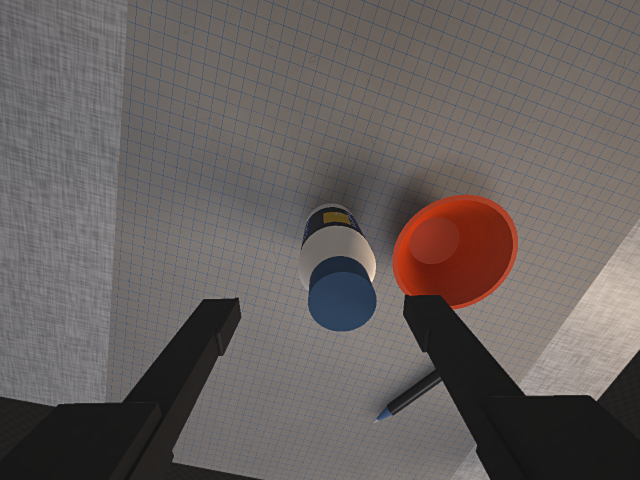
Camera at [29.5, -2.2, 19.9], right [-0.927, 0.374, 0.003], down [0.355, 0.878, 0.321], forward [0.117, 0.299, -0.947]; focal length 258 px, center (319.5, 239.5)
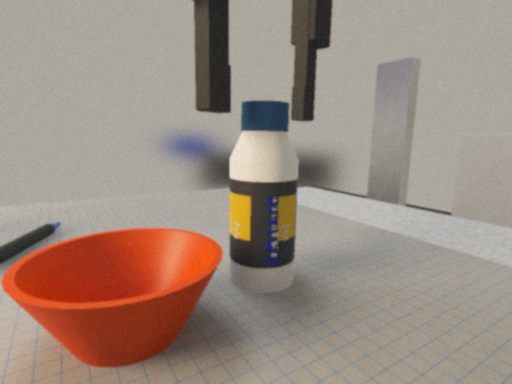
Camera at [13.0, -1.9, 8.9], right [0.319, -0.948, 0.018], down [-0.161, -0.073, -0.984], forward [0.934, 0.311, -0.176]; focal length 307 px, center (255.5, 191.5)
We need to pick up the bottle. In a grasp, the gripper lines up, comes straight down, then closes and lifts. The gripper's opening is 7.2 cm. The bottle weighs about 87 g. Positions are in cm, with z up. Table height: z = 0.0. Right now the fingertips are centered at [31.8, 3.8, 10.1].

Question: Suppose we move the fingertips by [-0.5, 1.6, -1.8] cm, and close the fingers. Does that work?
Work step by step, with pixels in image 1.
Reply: Open fingertips: [272, 308] and [409, 306]
Their height above the table: 8.3 cm
Way in: clear.
The fingers overlap it by 2.2 cm from their tips.
They only catch its edge, so the first finger pushes it aside.
Answer: No
